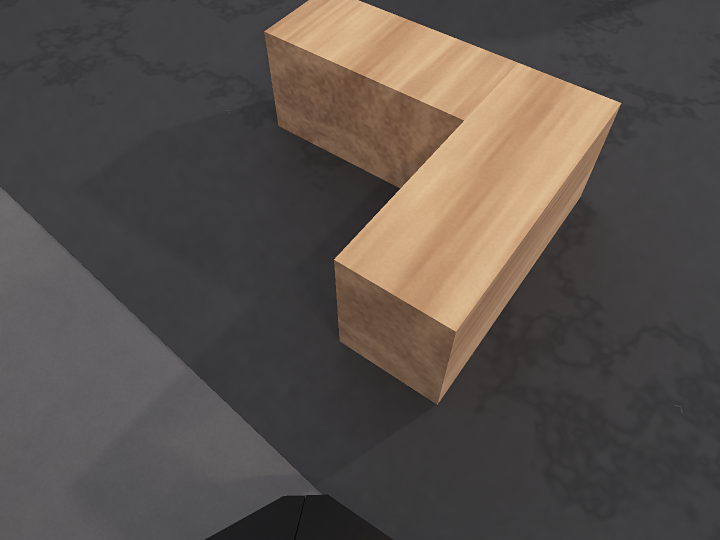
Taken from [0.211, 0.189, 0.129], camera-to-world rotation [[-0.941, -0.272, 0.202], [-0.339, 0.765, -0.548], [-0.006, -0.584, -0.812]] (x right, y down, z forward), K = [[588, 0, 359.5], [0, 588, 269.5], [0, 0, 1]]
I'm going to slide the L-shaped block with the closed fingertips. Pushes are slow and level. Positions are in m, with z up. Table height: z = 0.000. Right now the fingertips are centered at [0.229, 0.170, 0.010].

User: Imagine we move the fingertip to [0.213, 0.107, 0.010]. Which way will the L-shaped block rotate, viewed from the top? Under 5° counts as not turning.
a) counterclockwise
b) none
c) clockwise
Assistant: a

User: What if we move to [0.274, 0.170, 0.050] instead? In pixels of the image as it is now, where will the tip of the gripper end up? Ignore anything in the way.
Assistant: [12, 365]

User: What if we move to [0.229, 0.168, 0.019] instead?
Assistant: [308, 509]
